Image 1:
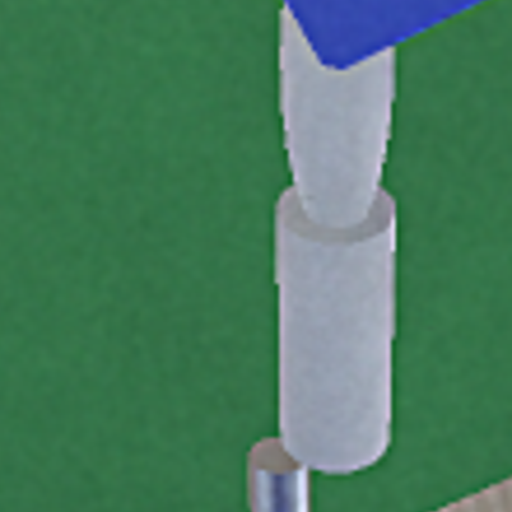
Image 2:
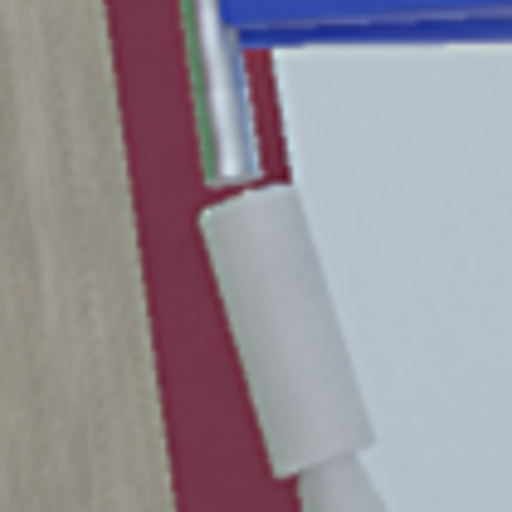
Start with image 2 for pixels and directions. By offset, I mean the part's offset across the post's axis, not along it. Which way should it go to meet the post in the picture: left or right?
Left

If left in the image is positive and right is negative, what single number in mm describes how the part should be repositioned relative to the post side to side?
+1.1 mm

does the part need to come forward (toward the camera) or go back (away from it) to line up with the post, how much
back, 5.0 mm

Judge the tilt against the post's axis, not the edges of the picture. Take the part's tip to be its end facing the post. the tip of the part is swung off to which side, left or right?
left

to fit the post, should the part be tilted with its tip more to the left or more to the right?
right

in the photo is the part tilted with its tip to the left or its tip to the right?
left
